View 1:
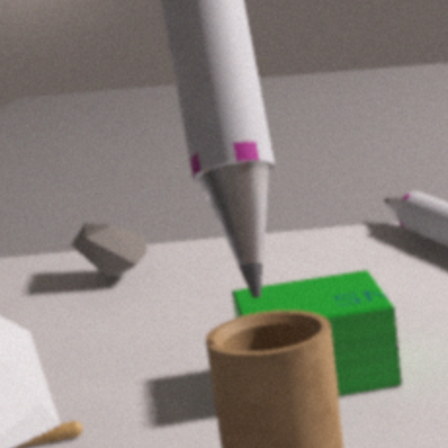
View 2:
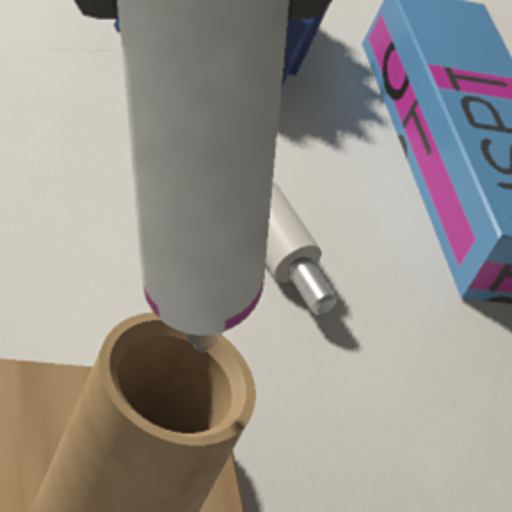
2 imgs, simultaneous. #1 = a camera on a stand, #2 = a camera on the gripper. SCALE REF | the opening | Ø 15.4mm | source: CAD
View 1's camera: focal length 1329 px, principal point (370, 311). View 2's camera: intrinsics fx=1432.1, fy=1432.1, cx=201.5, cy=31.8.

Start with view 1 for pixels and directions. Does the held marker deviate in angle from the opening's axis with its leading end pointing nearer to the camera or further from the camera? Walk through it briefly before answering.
If it were straight, the held marker would be seen about 72° from end-on
It's seen about 99° from end-on
Its top leans 99 - 72 = 27° further from the camera, so its leading end points nearer to the camera
So: nearer
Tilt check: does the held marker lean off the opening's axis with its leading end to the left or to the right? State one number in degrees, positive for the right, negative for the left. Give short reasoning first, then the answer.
Leading end at (256, 297)
30 mm back along its center line: (224, 123)
If it were straight, that would be at (233, 116)
The difference has a component of 9.8 px to the left
At about 6.19 px/mm, that's 9.8 / 6.19 = 1.6 mm
Its top leans asin(1.6 / 30) = 3° that way, so its leading end points to the right
So: +3
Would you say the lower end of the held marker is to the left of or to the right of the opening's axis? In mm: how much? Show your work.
Leading end at (256, 297), opening at (267, 331)
Gap along the axis ≈ 6.4 mm
Pushed straight in, it lands at (261, 333)
Its miss has a component of 6.4 px to the left
Scale that way ≈ 6.04 px/mm
Offset = 6.4 / 6.04 = 1.1 mm
So: left, 1.1 mm
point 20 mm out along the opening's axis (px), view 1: (252, 215)
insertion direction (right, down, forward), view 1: [0.10, 0.94, 0.33]
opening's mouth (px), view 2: (178, 375)
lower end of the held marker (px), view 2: (202, 347)
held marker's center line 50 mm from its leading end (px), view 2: (202, 152)
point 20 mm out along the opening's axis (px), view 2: (230, 269)
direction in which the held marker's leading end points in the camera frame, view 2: [0.00, 0.55, 0.83]
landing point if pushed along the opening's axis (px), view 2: (186, 380)
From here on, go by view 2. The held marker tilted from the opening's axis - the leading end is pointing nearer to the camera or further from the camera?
further
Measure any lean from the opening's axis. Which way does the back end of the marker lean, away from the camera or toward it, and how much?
Toward the camera, 26 degrees.
